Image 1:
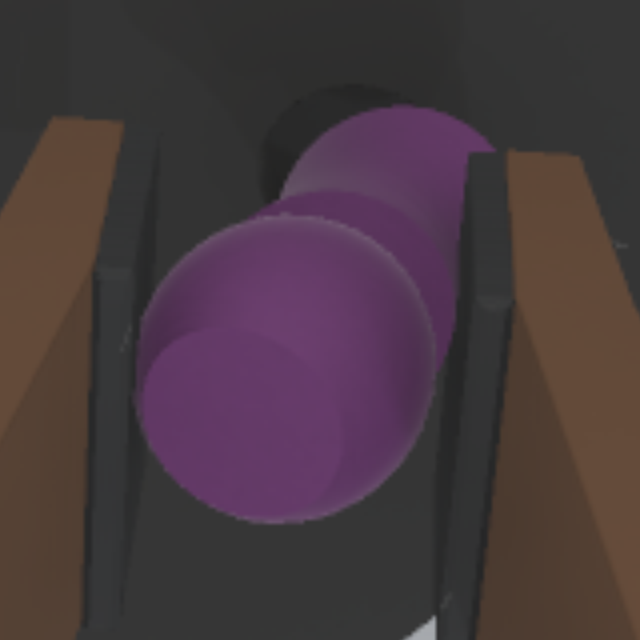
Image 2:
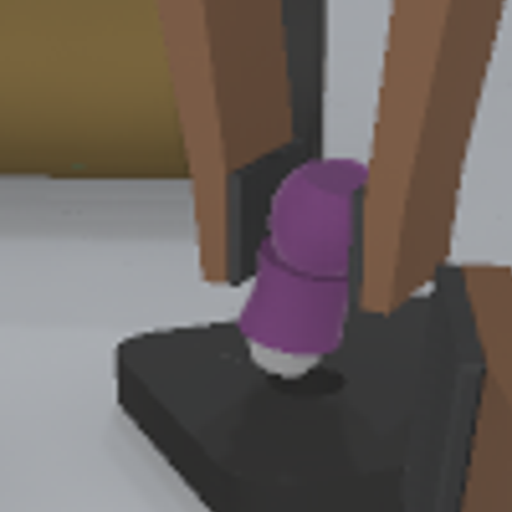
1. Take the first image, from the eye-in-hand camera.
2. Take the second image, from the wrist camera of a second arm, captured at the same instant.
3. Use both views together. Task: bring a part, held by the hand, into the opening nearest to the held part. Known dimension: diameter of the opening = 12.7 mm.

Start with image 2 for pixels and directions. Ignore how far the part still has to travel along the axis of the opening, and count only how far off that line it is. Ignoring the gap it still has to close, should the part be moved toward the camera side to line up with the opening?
Yes
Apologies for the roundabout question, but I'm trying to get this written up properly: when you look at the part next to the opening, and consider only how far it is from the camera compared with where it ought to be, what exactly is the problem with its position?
It's too far from the camera
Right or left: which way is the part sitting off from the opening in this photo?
left
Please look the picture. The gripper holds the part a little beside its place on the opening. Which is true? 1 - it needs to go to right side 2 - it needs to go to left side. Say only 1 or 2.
1
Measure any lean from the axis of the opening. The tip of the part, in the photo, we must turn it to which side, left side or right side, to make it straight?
right
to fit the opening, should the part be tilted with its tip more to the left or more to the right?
right
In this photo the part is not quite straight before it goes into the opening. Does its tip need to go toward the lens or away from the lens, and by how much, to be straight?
Toward the lens, 9°
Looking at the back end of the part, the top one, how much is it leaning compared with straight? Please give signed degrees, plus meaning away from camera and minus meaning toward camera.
-9°
